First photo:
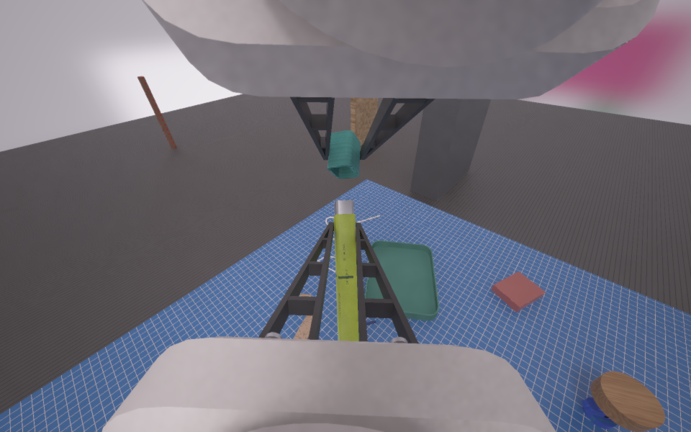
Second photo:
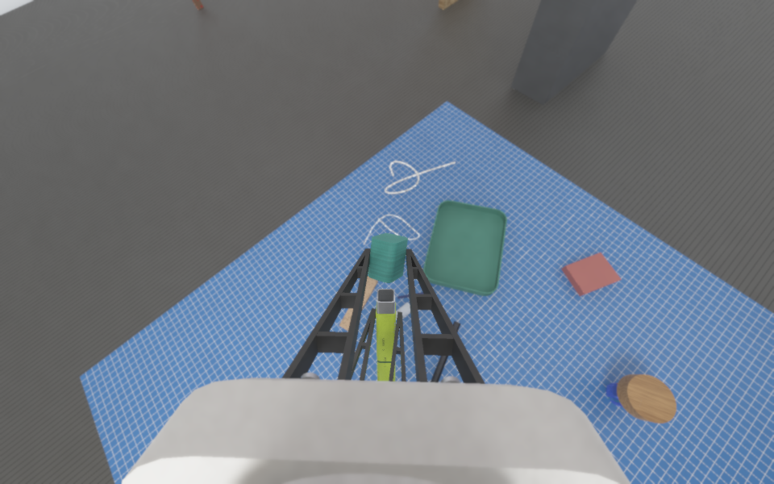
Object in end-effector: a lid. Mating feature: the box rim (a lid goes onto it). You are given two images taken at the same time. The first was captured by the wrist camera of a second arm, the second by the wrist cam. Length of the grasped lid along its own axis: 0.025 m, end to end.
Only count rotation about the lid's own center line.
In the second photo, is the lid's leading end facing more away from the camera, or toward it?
Away
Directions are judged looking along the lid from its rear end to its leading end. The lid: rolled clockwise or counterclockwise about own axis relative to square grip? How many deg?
Clockwise, 27 deg
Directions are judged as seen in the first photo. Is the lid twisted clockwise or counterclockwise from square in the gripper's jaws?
Counterclockwise
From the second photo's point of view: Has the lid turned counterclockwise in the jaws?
No
